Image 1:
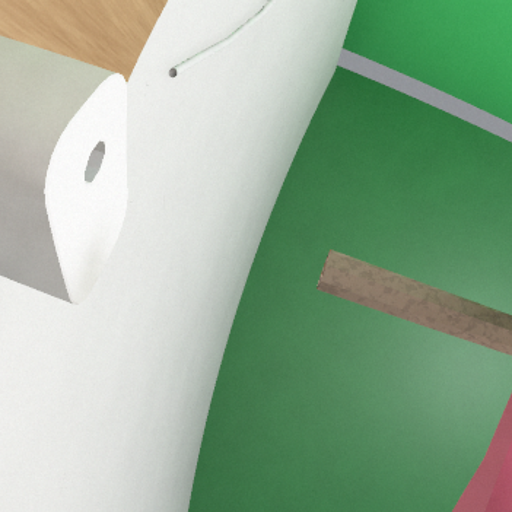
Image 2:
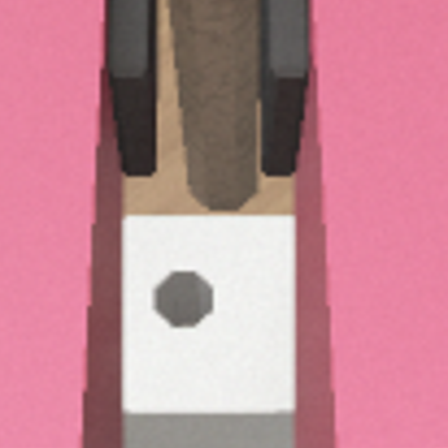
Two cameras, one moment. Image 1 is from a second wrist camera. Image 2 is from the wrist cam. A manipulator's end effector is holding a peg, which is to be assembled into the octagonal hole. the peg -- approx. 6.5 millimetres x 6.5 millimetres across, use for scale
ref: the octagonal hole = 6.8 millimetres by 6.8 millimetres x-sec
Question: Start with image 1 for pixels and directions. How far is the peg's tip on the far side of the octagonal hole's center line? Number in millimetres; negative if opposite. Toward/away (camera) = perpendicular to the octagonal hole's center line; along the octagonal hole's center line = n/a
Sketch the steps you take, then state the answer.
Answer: Image 1: leading end at (323, 269), octagonal hole at (96, 162)
Image 2: leading end at (223, 179), octagonal hole at (183, 298)
Let g be the gap along the axis, d the offset away from image 1's camera, and s the offset downward in image 1
s ≈ 3.6 mm
In image 1 it looks 41.0 mm out along the axis: 0.92 g + 0.39 d - 0.01 s = 41.0
In image 2 it looks 5.3 mm across the axis (right is positive): 0.89 d + 0.46 s = 5.3
Solving: g = 42.9 mm, d = 4.1 mm
Answer: 4.1
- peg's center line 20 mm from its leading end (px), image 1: (432, 307)
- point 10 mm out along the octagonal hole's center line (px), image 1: (147, 181)
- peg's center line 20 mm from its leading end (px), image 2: (219, 97)
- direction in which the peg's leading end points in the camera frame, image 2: [0.03, 0.51, 0.86]
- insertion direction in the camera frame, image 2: [0.03, 0.51, 0.86]
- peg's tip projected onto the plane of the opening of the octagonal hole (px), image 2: (230, 302)
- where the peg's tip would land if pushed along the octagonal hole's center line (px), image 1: (96, 187)
